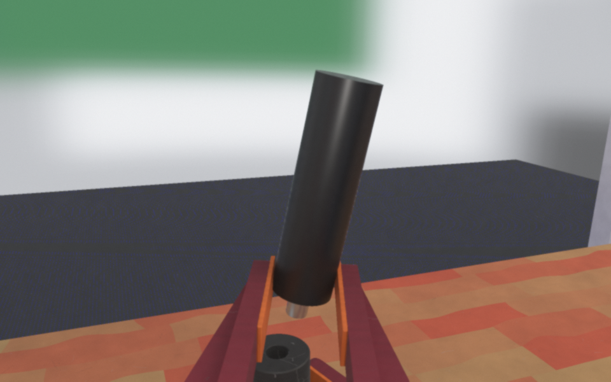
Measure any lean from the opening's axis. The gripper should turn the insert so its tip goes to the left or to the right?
So the tip goes to the right.
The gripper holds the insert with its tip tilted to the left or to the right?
The tip is tilted to the left.
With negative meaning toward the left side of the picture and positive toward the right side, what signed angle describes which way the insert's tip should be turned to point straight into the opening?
+11.8°
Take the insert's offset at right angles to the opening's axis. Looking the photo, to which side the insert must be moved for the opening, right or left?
Left
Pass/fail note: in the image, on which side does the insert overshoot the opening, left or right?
Right
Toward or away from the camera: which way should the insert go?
Away from the camera
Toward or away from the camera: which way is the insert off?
Toward the camera
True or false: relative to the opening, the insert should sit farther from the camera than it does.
True
